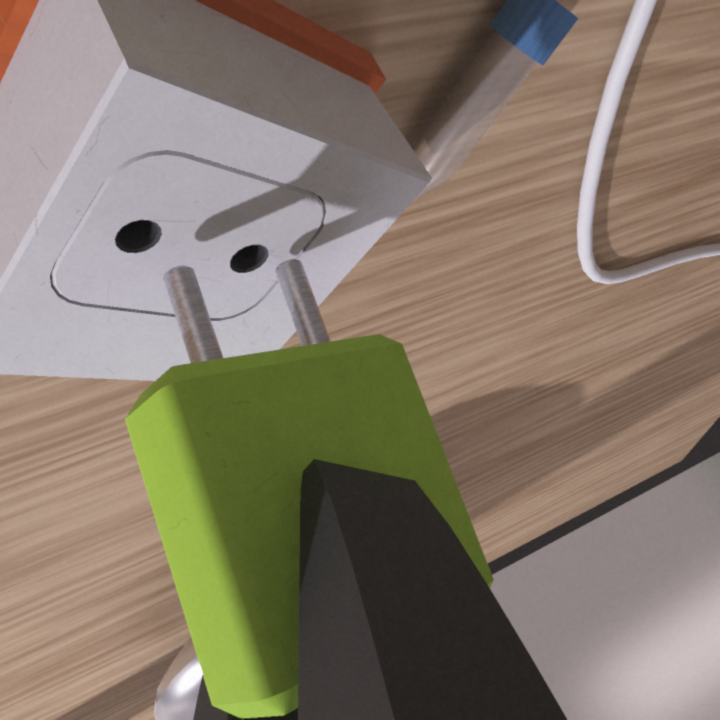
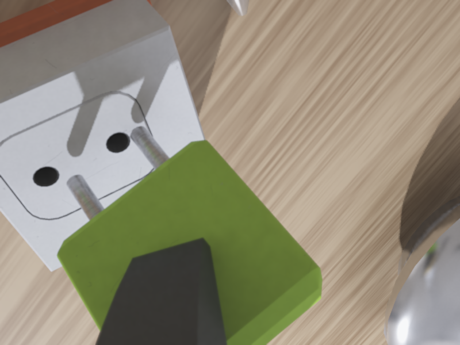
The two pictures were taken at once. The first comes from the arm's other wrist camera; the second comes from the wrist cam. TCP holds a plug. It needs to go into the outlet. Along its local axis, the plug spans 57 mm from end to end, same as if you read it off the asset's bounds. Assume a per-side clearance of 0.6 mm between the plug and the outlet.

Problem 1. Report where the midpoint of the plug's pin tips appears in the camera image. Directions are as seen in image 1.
(235, 267)
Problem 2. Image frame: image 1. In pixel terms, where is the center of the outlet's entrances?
(197, 248)
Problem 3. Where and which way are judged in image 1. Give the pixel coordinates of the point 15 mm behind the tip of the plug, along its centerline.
(268, 361)
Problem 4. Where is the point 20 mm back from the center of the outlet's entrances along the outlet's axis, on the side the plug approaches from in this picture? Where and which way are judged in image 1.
(247, 359)
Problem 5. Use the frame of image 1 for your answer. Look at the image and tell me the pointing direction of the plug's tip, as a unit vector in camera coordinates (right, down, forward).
[-0.34, -0.92, 0.19]
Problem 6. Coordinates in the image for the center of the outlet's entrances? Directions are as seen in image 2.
(82, 159)
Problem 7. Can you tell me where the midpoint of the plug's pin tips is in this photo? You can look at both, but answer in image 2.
(105, 155)
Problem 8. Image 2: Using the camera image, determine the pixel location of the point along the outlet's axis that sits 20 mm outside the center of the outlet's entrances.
(104, 212)
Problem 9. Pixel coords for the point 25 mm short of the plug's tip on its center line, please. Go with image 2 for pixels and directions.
(160, 230)
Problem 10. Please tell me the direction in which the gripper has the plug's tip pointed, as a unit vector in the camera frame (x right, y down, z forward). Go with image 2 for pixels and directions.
[-0.58, -0.67, 0.45]
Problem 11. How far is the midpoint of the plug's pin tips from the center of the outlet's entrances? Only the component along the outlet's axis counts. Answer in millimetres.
2.8 mm
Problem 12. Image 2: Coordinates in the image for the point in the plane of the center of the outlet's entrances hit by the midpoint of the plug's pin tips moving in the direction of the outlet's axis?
(102, 149)
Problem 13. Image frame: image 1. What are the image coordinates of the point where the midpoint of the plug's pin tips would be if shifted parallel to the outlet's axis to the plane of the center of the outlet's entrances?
(228, 253)
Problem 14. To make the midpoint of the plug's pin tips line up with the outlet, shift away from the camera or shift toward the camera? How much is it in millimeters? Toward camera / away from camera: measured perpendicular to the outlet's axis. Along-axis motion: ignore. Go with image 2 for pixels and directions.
away, 0.7 mm
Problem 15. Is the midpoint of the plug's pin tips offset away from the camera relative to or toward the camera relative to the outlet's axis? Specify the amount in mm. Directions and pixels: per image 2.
toward, 0.7 mm
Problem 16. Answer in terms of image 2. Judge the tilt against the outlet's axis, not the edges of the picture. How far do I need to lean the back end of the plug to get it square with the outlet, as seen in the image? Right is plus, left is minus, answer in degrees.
-9°
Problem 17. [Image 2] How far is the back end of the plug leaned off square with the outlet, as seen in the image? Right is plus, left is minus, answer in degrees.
9°
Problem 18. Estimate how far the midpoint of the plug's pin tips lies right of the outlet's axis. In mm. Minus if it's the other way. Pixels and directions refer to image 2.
+5.4
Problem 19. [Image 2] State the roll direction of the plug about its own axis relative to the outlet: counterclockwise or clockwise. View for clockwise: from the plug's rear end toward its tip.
counterclockwise
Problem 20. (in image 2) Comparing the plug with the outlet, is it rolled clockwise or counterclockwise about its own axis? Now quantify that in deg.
counterclockwise, 10 deg
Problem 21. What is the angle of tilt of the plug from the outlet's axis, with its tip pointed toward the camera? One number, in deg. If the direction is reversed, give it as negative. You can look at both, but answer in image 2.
+14
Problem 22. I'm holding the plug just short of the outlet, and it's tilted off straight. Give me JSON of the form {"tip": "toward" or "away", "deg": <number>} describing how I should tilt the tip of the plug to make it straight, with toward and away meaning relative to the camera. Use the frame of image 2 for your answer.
{"tip": "away", "deg": 14}
